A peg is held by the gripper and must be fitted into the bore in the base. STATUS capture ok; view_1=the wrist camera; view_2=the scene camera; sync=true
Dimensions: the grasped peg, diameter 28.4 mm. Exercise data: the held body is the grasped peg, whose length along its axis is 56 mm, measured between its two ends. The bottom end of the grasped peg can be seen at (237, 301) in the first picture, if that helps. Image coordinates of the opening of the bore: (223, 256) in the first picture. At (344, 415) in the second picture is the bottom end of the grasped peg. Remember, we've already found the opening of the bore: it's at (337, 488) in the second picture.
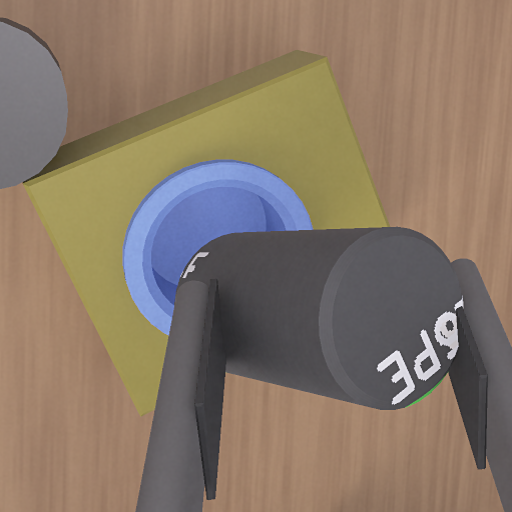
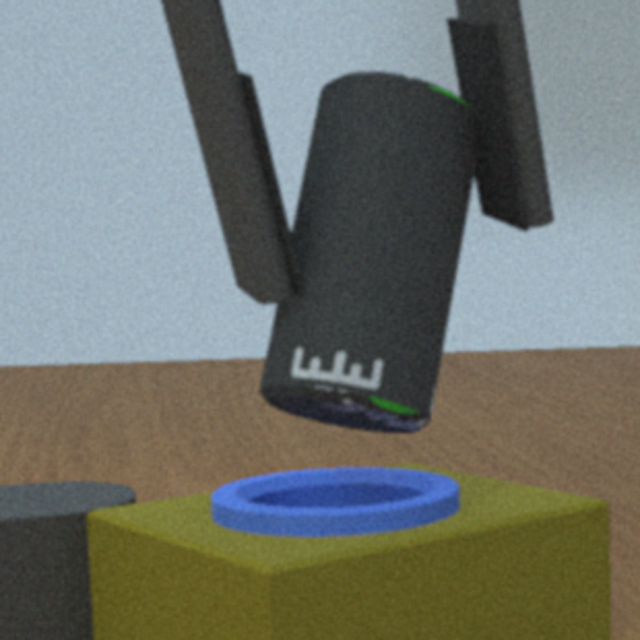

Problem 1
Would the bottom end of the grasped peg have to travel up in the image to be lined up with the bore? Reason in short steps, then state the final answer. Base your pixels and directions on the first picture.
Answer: Leading end at (237, 301), bore at (223, 256)
Gap along the axis ≈ 13.2 mm
Pushed straight in, it lands at (224, 282)
Its miss has a component of 26.1 px down in the image
Scale that way ≈ 4.39 px/mm
Offset = 26.1 / 4.39 = 5.9 mm
=> yes
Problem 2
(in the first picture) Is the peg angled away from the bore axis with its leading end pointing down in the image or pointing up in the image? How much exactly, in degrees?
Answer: 13° down
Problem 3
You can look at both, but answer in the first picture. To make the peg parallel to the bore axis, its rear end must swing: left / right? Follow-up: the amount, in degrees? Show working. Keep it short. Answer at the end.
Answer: Leading end at (237, 301)
50 mm back along its center line: (380, 315)
If it were straight, that would be at (304, 406)
The difference has a component of 84.0 px right
At about 6.14 px/mm, that's 84.0 / 6.14 = 13.7 mm
Its rear end leans asin(13.7 / 50) = 16° that way, so its leading end points left
=> 16° left
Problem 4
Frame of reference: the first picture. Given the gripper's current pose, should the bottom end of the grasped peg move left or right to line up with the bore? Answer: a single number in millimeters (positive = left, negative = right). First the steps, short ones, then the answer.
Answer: Leading end at (237, 301), bore at (223, 256)
Gap along the axis ≈ 13.2 mm
Pushed straight in, it lands at (224, 282)
Its miss has a component of 0.2 px right
Scale that way ≈ 4.62 px/mm
Offset = 0.2 / 4.62 = 0.0 mm
=> 0.0
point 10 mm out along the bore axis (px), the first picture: (233, 269)
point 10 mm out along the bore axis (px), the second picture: (335, 430)
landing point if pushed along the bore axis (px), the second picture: (346, 494)
